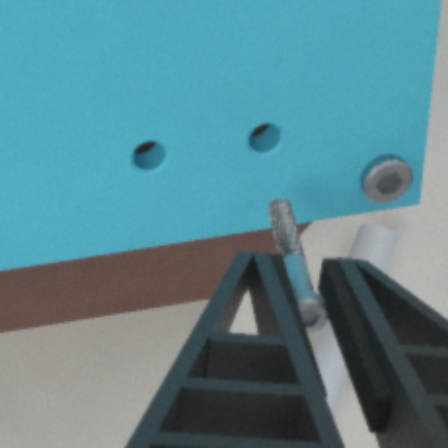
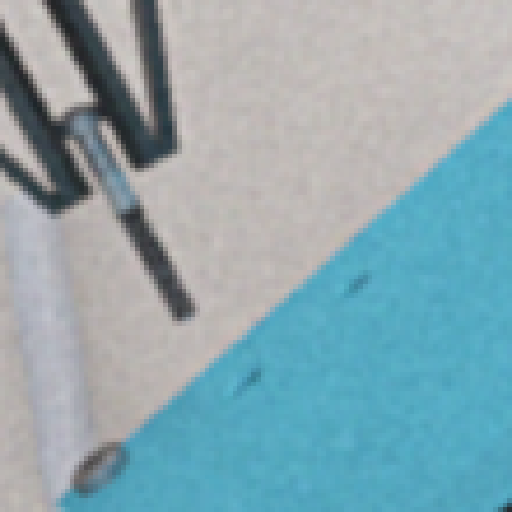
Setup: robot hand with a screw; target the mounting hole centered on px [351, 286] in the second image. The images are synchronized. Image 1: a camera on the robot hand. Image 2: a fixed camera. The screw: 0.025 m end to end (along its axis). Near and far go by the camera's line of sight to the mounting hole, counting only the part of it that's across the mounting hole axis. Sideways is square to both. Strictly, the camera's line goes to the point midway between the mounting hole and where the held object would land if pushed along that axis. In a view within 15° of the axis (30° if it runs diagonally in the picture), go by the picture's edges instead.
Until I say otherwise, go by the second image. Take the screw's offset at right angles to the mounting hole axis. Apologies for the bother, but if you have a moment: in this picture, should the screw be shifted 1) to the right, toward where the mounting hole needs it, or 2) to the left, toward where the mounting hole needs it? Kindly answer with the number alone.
1

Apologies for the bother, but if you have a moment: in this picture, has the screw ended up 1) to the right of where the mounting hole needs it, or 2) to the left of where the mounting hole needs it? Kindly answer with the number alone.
2

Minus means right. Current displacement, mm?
15.3 mm

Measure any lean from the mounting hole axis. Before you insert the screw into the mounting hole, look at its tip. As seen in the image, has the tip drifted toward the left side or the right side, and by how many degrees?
The left side, 11 degrees
